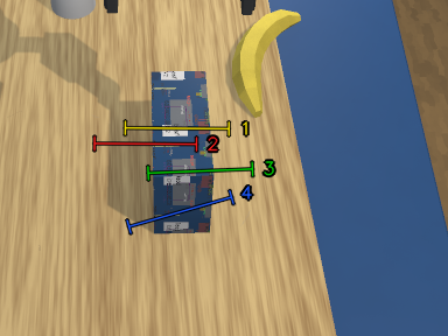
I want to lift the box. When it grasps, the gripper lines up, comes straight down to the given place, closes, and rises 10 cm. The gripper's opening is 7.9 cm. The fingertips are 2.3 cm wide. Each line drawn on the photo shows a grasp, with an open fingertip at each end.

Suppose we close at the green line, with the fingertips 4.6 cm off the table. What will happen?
It's held firmly, and lifts cleanly.
